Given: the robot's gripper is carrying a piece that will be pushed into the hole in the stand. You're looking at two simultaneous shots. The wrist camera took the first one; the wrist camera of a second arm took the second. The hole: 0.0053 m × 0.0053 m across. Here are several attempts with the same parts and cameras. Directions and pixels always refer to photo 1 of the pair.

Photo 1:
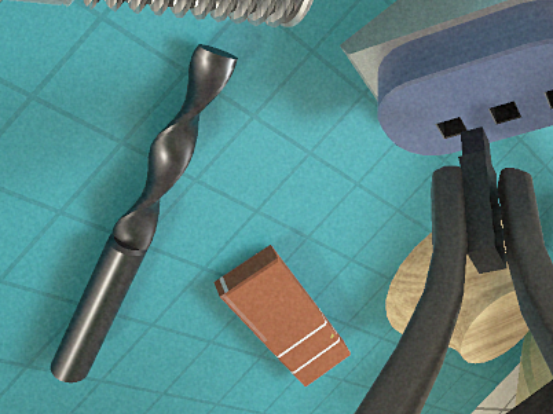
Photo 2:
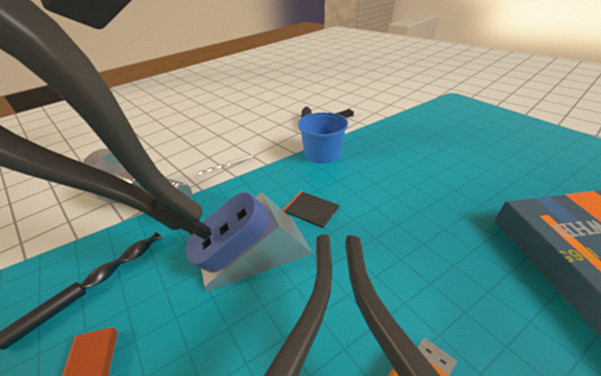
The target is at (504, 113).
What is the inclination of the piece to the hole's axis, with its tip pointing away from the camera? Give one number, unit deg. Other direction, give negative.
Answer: 4
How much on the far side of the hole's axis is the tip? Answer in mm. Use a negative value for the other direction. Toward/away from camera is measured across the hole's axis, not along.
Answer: 1
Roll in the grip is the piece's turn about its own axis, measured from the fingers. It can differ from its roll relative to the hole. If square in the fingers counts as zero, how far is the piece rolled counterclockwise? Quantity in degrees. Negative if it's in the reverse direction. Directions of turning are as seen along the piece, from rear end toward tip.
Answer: 25
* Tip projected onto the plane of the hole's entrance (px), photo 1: (472, 122)

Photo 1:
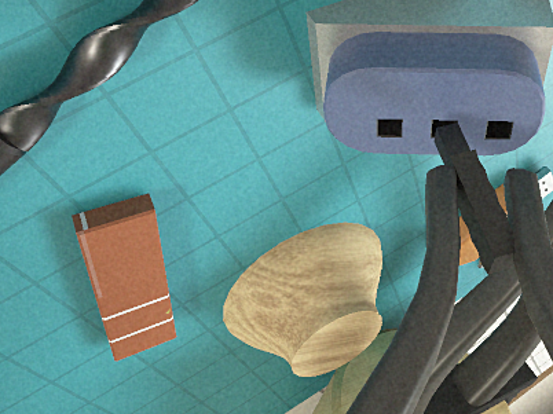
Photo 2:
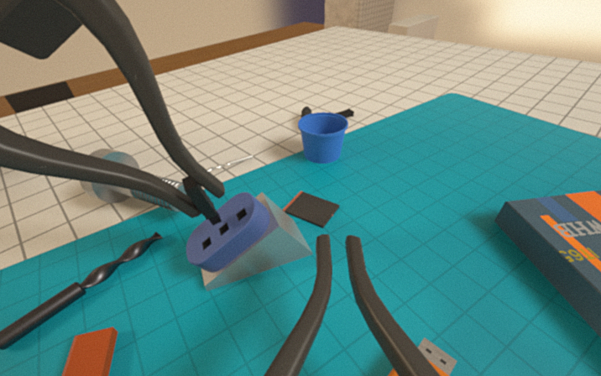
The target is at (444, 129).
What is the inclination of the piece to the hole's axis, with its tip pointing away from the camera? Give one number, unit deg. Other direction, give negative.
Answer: -12
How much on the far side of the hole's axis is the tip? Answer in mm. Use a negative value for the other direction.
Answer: -4
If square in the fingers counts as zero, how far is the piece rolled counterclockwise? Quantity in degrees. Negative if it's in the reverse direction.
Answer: -2
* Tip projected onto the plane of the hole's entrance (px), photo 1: (444, 117)

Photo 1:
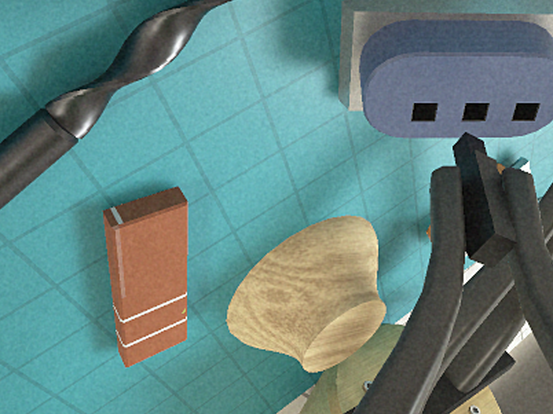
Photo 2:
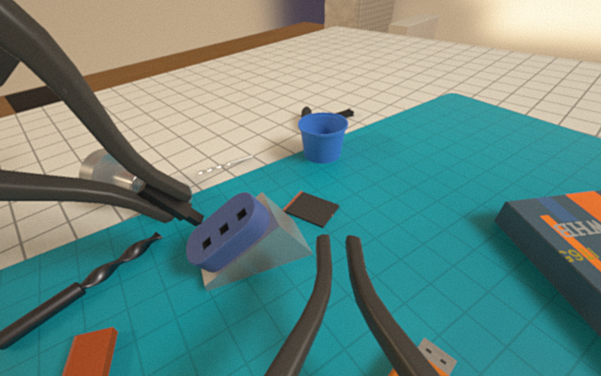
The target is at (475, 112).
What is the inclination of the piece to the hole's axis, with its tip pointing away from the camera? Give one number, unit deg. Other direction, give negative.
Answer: 8
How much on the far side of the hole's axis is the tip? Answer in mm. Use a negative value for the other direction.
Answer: -3
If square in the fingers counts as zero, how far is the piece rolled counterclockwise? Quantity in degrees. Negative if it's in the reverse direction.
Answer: -31
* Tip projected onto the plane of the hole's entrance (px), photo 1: (458, 106)

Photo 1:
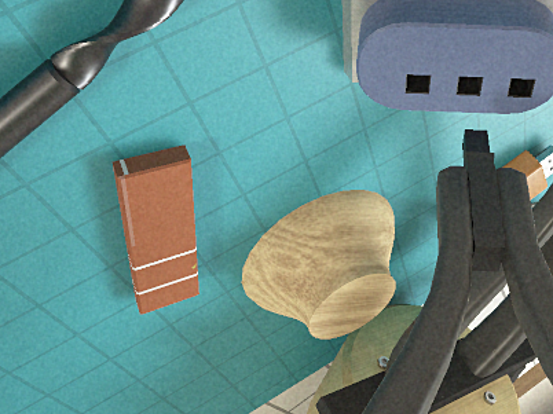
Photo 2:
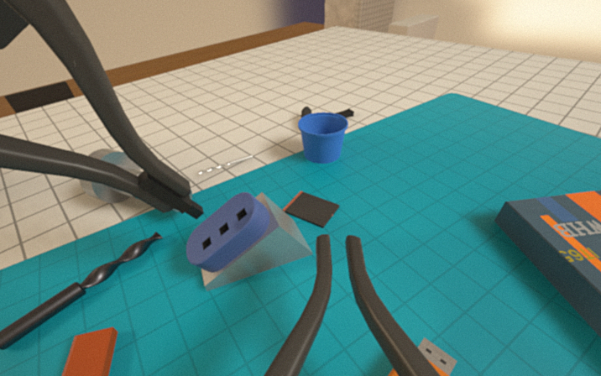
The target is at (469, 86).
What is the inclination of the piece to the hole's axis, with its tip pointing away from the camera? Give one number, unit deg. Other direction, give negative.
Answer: 0
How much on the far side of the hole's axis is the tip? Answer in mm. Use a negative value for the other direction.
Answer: 0
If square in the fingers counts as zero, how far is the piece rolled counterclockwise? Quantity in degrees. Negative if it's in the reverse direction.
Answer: 0
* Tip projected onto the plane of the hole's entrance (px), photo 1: (469, 86)

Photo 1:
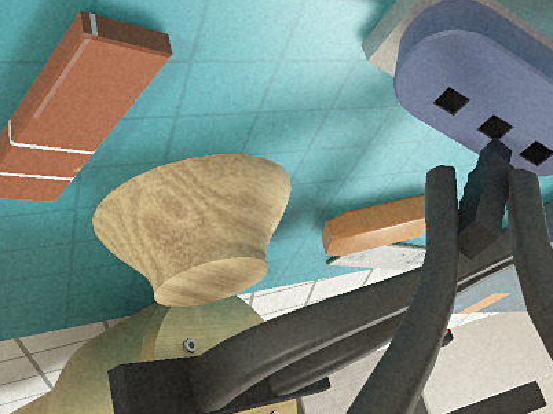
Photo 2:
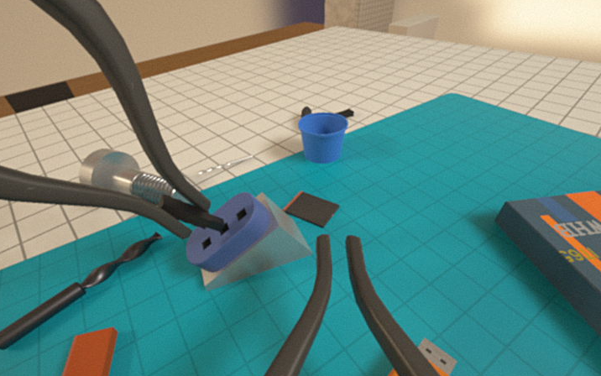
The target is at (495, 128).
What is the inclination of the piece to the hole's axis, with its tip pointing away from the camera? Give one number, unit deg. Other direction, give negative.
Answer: 12
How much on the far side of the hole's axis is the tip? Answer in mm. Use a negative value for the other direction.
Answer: 3
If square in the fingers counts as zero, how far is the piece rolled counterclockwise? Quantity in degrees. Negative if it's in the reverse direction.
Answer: -33
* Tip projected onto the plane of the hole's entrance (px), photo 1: (496, 137)
